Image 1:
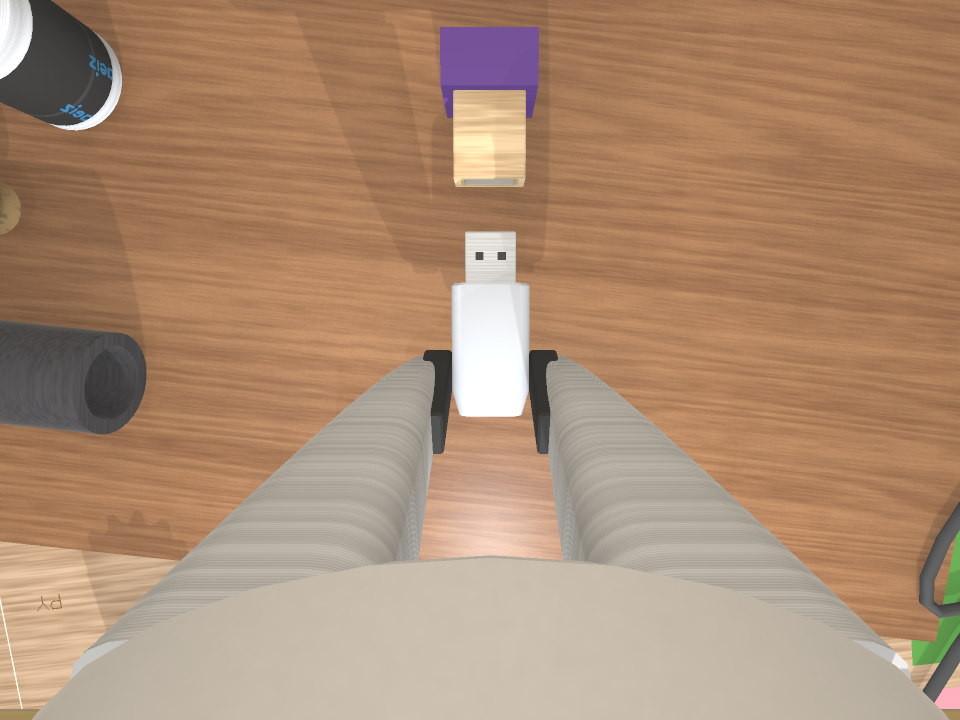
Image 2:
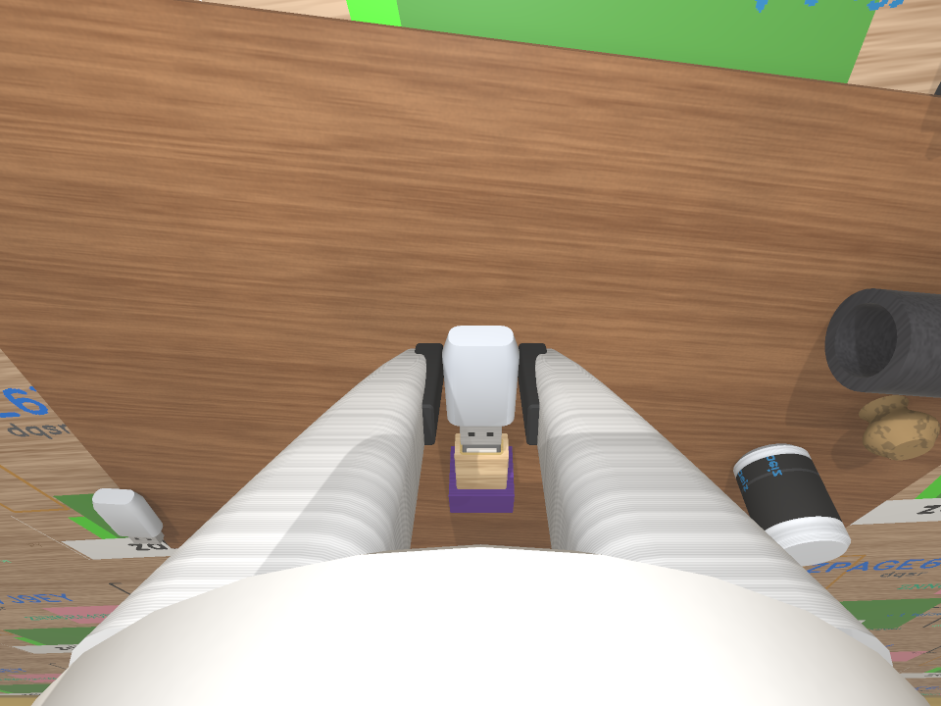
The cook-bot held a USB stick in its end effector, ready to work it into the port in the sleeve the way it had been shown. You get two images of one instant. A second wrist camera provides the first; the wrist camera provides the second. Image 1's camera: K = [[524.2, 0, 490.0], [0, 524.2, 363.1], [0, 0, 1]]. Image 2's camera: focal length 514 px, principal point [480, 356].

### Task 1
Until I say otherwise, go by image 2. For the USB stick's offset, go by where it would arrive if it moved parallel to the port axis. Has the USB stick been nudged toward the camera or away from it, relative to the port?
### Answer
Toward it
